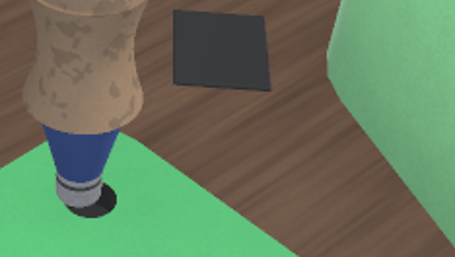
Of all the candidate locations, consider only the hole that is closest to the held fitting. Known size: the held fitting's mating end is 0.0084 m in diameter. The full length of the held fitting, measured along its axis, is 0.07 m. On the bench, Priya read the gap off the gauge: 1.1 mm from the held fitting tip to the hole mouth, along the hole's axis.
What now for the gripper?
Shift the held fitting 2.2 mm right. Then guide it straight in.
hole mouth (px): x=90, y=198
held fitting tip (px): x=78, y=191
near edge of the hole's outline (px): x=89, y=217
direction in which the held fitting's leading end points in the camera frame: [-0.04, 0.68, 0.73]
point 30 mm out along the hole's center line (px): x=98, y=68
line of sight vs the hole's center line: 44°
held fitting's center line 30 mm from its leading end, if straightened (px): x=84, y=60
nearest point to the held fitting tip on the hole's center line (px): x=90, y=194
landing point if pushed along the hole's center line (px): x=78, y=196
